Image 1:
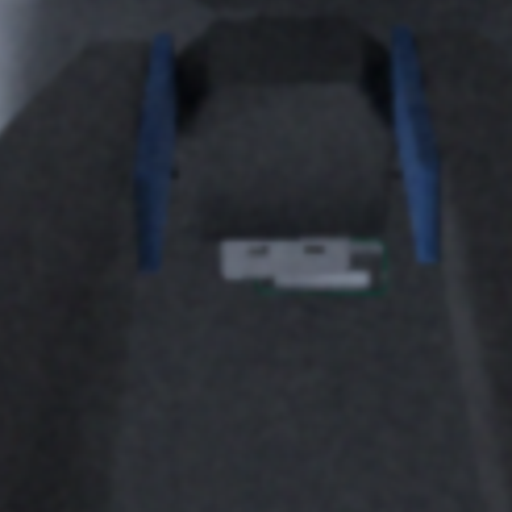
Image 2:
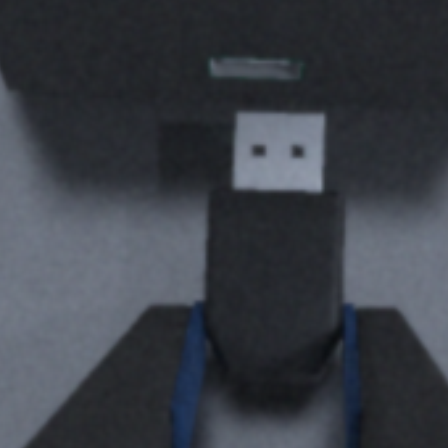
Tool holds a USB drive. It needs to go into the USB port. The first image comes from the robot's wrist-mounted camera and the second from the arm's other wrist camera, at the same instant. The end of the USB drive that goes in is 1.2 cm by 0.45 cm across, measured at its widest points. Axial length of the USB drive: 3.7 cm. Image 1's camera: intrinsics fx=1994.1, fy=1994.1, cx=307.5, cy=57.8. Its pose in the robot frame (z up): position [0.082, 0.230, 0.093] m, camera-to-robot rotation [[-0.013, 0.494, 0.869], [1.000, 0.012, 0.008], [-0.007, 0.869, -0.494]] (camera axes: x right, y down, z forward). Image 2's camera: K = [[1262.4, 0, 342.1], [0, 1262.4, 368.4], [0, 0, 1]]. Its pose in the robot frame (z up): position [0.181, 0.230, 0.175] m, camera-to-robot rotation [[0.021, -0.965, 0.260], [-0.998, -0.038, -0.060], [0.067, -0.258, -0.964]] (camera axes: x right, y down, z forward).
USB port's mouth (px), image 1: (321, 267)
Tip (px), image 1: (285, 256)
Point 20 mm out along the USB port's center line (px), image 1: (322, 180)
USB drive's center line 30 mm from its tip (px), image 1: (284, 93)
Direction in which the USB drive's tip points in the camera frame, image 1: [-0.01, 0.54, 0.84]
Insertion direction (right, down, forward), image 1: [0.00, 0.49, 0.87]
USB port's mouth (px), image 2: (256, 68)
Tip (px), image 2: (279, 118)
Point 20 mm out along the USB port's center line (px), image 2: (252, 199)
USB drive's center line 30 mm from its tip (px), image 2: (273, 328)
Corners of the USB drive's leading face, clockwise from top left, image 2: (235, 110), (323, 113), (323, 126), (237, 123)
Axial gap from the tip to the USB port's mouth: 9 mm
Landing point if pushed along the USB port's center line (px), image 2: (281, 59)
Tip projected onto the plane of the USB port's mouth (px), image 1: (286, 293)
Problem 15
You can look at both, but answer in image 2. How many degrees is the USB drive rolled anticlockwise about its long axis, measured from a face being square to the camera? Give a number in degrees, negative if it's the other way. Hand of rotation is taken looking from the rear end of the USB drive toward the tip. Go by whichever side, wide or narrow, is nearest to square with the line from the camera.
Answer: 2
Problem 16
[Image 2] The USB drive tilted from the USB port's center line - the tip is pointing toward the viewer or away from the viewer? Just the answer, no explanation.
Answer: Toward
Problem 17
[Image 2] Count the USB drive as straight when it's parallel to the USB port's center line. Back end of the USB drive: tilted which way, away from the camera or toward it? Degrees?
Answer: Away from the camera, 3°
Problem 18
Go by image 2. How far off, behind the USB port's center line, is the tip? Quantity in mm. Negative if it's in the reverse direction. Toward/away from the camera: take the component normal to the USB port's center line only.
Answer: -3
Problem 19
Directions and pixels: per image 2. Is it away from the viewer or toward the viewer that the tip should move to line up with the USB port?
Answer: Away
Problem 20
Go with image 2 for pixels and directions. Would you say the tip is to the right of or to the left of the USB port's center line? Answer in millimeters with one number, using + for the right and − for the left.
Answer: 4
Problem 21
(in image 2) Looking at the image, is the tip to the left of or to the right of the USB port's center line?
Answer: Right
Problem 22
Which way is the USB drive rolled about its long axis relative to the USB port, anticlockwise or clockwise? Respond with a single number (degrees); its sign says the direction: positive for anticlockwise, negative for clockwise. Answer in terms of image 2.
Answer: 2
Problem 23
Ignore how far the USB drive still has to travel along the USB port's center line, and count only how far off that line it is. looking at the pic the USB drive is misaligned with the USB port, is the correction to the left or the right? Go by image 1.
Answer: to the right
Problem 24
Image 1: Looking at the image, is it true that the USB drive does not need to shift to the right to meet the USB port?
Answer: No
